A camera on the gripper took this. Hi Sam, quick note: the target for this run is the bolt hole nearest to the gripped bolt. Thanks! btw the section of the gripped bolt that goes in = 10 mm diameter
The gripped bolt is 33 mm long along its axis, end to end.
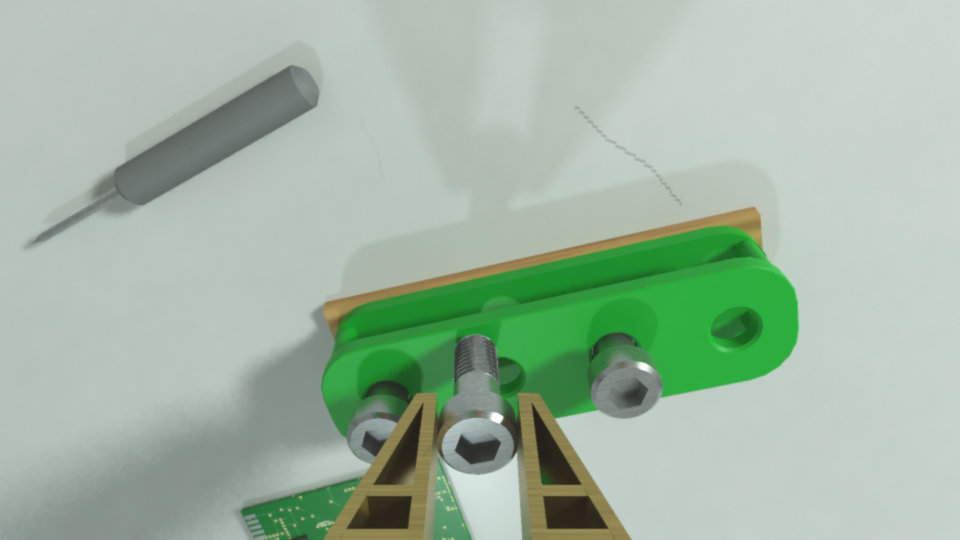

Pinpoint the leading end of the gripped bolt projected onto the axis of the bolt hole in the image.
(499, 385)
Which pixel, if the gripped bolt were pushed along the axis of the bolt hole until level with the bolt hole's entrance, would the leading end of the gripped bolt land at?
(475, 345)
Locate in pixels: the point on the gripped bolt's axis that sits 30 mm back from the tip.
(477, 436)
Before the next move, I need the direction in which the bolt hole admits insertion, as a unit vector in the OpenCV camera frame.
[0.00, -0.46, 0.89]
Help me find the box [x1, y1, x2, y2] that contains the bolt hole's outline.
[476, 359, 522, 396]
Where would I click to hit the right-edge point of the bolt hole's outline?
(522, 377)
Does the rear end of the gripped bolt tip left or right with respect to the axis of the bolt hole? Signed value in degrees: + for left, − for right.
-1
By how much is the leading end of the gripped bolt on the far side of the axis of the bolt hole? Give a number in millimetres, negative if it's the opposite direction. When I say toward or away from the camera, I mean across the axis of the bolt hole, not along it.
-9.5
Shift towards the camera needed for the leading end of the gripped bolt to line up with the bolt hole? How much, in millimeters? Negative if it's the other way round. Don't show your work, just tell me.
-9.5
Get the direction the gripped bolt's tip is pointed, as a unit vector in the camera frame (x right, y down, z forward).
[-0.01, -0.45, 0.90]
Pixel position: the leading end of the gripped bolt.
(475, 351)
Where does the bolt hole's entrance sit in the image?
(499, 378)
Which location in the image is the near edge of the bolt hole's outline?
(499, 359)
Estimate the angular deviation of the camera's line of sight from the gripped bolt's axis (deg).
33°
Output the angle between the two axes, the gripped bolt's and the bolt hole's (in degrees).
1°
